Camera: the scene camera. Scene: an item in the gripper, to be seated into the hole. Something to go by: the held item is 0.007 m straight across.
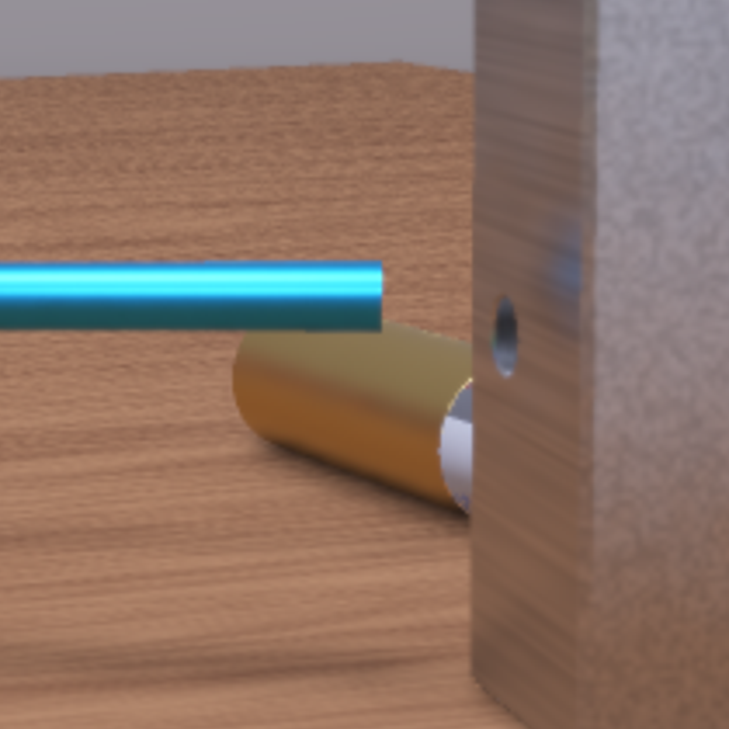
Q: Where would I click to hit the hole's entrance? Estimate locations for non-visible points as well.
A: (504, 334)
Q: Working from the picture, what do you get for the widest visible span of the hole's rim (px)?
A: 76
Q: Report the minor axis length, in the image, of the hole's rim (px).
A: 25
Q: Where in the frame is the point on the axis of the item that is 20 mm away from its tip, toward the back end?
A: (176, 296)
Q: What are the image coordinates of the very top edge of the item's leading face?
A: (381, 260)
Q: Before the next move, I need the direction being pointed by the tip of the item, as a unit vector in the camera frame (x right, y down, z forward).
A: [0.98, 0.00, -0.17]
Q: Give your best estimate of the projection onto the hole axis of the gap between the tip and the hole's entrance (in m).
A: 0.010
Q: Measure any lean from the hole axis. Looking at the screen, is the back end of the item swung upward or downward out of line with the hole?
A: upward
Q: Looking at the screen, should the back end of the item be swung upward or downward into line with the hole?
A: downward
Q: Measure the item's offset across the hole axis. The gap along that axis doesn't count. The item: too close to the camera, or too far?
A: Too far
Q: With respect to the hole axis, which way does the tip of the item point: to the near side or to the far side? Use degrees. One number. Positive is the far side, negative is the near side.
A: -17
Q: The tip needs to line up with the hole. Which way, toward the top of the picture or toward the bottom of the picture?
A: down
